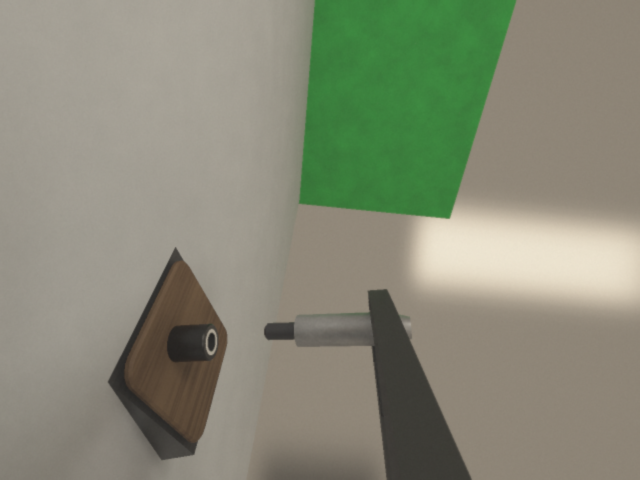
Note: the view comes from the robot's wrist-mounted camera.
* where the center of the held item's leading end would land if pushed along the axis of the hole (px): (215, 334)
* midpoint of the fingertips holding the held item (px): (378, 316)
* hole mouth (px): (211, 341)
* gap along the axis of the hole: 17 mm
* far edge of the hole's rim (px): (215, 341)

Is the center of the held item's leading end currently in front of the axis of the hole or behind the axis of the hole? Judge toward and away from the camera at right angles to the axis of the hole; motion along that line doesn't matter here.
behind

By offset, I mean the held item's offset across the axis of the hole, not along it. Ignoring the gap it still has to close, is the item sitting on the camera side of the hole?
No
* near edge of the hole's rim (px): (207, 342)
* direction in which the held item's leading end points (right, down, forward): [-0.98, 0.08, 0.21]

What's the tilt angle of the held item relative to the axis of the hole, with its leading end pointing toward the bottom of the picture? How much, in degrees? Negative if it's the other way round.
-1
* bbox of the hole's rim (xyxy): [207, 332, 215, 351]
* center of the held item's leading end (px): (266, 331)

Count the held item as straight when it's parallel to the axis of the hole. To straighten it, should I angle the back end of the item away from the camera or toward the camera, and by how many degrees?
Away from the camera, 4 degrees

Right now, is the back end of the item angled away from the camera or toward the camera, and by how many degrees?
Toward the camera, 4 degrees
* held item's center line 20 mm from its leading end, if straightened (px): (326, 328)
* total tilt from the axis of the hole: 4°
